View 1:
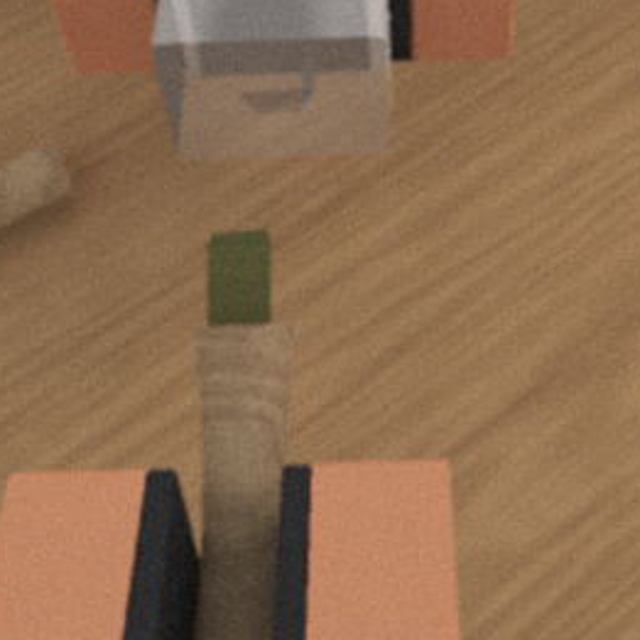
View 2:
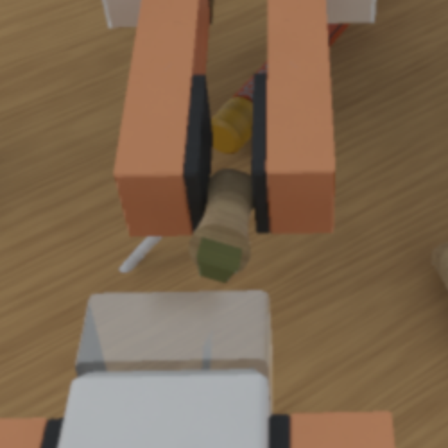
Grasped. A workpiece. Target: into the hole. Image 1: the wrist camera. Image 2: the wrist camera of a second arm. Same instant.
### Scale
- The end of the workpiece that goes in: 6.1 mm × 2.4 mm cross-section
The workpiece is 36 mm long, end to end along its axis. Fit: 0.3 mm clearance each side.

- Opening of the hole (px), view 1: (277, 101)
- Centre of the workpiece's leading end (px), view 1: (245, 232)
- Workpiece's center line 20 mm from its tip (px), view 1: (244, 472)
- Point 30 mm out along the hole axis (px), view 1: (260, 404)
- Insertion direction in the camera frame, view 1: [-0.02, -0.73, 0.68]
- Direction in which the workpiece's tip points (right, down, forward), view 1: [-0.03, -0.96, 0.27]
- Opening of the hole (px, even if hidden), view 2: (185, 336)
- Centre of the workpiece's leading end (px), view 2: (214, 273)
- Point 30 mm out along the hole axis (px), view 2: (202, 163)
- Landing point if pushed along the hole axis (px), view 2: (208, 351)
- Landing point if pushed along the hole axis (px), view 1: (252, 123)

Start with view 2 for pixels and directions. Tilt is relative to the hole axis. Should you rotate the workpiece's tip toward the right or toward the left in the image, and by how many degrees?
Toward the right, 4°

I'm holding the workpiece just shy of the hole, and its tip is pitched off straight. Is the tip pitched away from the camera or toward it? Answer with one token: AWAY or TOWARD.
TOWARD

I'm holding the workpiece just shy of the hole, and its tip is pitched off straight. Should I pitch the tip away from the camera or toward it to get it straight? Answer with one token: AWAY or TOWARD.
AWAY

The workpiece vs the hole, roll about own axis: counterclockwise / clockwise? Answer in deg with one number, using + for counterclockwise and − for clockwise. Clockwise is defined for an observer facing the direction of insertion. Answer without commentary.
19

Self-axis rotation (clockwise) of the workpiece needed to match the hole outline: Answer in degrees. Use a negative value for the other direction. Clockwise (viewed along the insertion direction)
19

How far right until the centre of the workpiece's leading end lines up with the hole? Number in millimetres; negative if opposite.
-3.1

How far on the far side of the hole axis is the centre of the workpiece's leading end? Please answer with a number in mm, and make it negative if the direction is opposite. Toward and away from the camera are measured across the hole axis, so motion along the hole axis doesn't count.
2.8

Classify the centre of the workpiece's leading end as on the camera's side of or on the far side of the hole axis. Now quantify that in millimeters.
2.8 mm to the far side

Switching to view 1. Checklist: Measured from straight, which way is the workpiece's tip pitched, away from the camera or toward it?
The tip is pitched 27° toward the camera.

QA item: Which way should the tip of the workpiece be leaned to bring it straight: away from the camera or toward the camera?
The tip should be leaned 27° away from the camera.
